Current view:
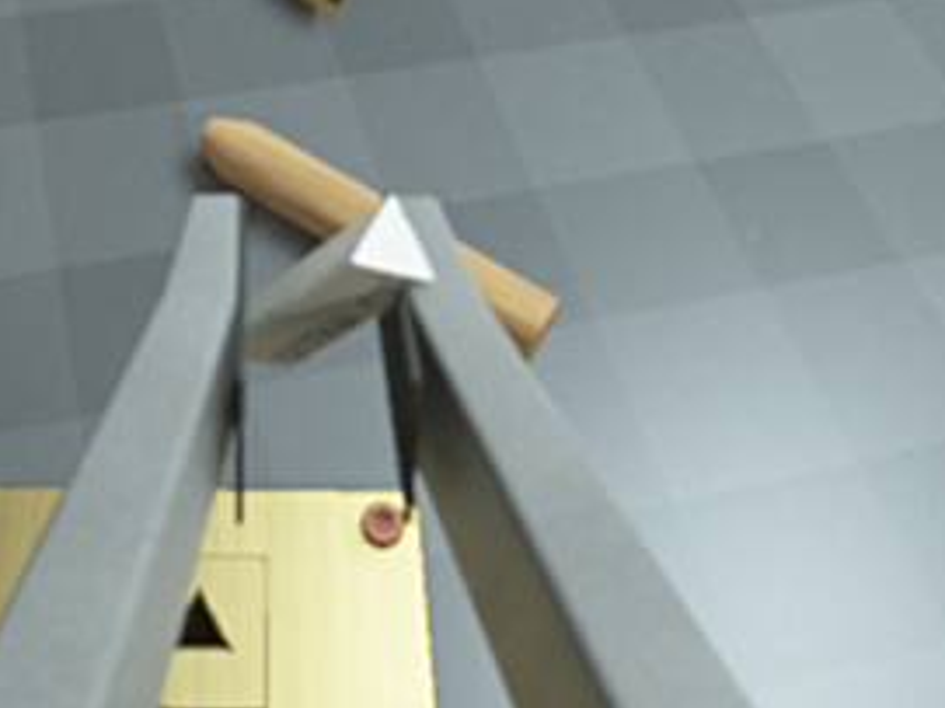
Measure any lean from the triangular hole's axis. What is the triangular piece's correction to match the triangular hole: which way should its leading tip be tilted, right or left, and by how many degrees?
Right, 24 degrees

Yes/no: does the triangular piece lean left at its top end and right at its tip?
no

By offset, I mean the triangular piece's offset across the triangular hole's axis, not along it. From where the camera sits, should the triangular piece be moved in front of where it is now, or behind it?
in front

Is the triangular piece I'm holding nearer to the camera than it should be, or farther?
It's farther than it should be.

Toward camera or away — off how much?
7.2 mm away from the camera.

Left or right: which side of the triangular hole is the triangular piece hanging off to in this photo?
right

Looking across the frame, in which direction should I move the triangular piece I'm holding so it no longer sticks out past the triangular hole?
To the left.

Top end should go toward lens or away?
away
